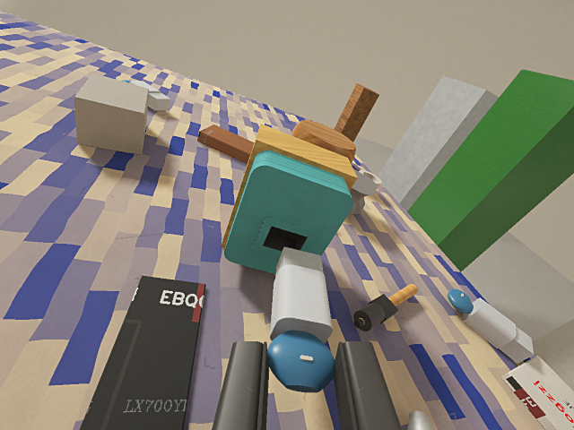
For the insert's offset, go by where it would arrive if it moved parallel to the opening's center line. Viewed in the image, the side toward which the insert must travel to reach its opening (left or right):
Left
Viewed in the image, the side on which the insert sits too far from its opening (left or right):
Right
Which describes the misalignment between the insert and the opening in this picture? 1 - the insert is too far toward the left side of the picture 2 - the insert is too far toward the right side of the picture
2
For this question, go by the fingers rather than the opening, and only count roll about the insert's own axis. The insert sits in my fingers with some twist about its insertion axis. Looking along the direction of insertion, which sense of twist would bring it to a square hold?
Counterclockwise
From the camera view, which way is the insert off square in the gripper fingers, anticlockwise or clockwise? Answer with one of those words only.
clockwise
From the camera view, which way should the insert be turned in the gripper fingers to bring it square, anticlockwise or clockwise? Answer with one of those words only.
anticlockwise
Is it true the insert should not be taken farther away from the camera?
Yes
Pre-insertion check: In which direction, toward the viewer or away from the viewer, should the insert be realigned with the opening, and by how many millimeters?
Toward the viewer, 2.6 mm
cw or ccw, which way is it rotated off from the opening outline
ccw
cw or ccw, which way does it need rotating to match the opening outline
cw
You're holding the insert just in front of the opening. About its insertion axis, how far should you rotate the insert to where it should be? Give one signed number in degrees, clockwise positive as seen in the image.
+5°
